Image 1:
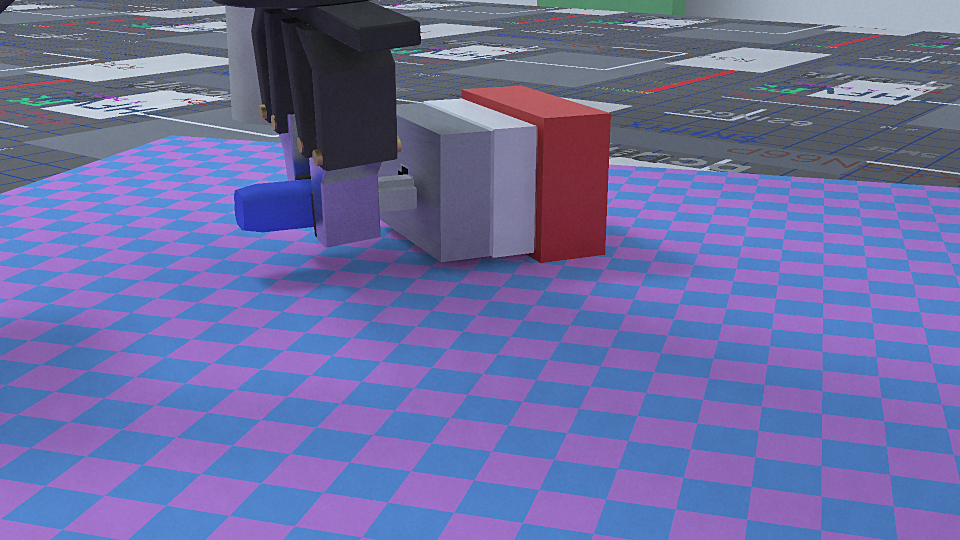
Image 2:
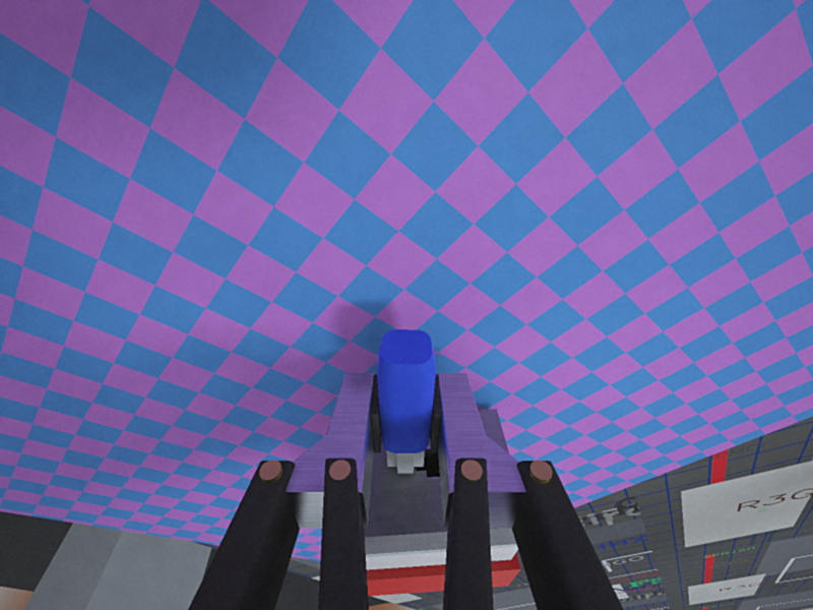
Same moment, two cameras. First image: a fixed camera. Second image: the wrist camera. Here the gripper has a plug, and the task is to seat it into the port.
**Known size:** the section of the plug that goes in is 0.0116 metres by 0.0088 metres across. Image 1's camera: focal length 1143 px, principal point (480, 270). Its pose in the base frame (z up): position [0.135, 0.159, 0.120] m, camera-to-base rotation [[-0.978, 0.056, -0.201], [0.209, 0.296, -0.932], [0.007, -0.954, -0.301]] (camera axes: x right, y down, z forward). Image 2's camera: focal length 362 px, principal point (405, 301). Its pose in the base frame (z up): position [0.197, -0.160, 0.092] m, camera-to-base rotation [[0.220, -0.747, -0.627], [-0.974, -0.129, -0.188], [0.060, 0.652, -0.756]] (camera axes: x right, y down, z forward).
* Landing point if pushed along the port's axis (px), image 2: (405, 459)
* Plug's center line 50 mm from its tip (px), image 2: (406, 358)
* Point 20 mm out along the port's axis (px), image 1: (345, 190)
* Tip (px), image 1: (410, 193)
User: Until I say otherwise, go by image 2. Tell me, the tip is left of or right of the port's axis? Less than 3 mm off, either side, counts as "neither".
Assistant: Left
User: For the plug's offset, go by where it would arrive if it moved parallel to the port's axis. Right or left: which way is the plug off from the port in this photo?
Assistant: It's off to the left.
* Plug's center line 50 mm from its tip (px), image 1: (254, 208)
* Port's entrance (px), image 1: (404, 184)
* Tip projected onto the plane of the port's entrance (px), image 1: (415, 192)
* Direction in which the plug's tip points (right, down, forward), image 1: [0.91, -0.12, 0.40]
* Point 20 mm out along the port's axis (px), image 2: (437, 427)
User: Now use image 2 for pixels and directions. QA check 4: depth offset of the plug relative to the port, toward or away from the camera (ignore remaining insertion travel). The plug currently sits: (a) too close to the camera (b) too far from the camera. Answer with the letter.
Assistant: a
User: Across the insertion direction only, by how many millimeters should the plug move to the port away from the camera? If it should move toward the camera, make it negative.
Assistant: +1.0 mm
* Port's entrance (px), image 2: (433, 459)
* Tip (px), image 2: (405, 456)
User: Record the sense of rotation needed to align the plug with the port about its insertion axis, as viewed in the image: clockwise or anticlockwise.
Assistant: anticlockwise
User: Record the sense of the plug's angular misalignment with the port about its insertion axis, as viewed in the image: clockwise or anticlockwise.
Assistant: clockwise
